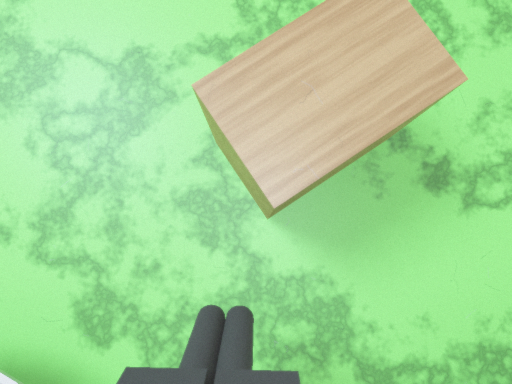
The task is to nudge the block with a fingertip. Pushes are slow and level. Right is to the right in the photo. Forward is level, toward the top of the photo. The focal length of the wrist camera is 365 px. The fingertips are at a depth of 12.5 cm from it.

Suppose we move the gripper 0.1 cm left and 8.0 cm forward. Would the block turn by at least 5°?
Yes.

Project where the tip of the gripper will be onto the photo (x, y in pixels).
(224, 111)

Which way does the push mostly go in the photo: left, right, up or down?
up

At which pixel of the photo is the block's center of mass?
(312, 118)
